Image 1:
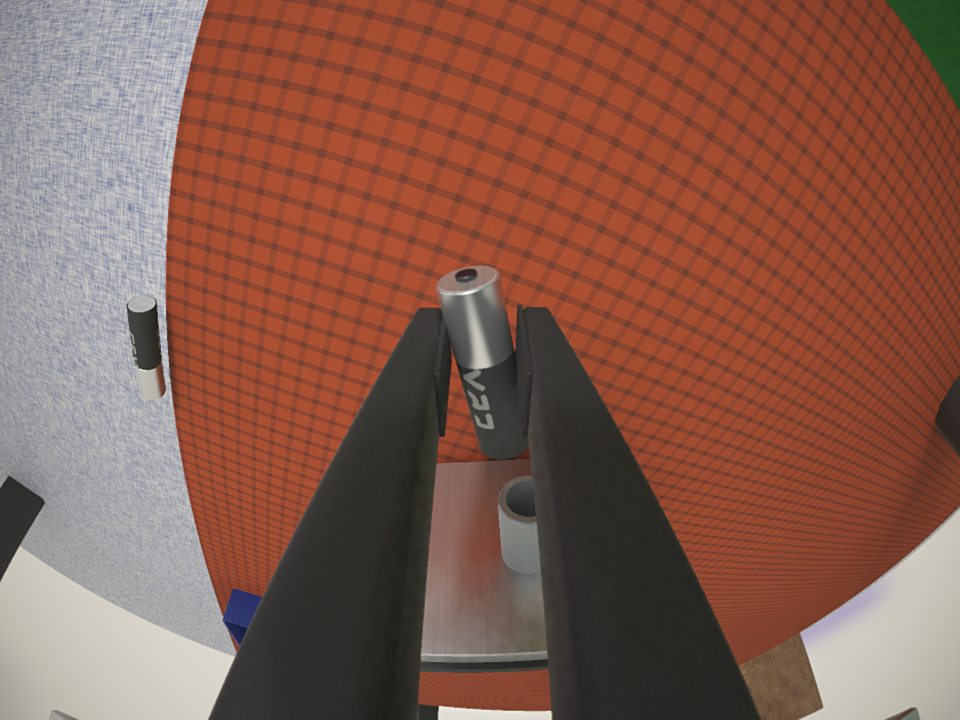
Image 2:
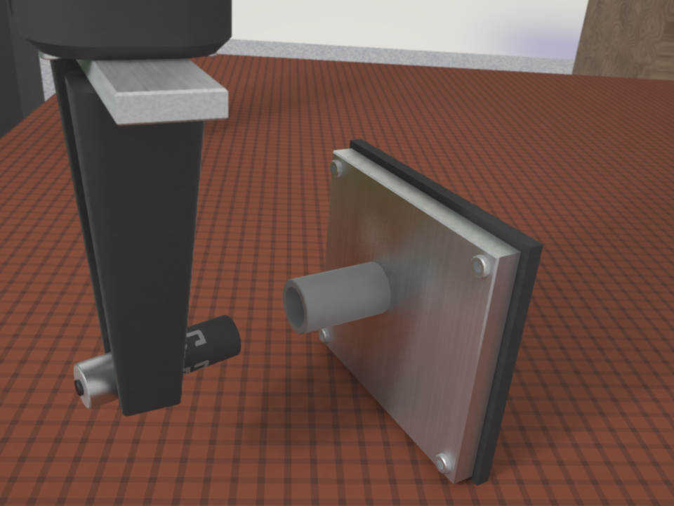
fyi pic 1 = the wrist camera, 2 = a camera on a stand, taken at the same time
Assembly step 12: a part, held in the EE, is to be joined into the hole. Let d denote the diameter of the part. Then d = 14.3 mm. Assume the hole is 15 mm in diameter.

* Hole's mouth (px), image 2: [294, 307]
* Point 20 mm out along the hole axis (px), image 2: [243, 319]
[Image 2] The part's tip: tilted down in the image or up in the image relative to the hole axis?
Up
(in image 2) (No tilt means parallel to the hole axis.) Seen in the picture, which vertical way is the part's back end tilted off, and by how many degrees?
Down, 5°
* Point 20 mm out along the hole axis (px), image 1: [529, 457]
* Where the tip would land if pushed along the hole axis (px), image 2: [303, 316]
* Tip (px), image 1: [504, 441]
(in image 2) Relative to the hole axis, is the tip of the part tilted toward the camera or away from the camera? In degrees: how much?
Away, 5°
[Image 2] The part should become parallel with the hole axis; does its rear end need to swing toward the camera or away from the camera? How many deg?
Away, 5°
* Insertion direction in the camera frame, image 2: [0.86, -0.18, 0.47]
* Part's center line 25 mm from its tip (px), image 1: [488, 370]
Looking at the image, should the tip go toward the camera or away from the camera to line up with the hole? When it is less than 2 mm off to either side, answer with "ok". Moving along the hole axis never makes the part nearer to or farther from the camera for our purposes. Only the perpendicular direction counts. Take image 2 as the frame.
Away
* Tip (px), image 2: [231, 334]
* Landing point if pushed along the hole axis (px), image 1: [507, 498]
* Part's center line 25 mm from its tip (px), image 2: [161, 359]
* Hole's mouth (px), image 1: [528, 498]
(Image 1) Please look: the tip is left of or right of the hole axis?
Left
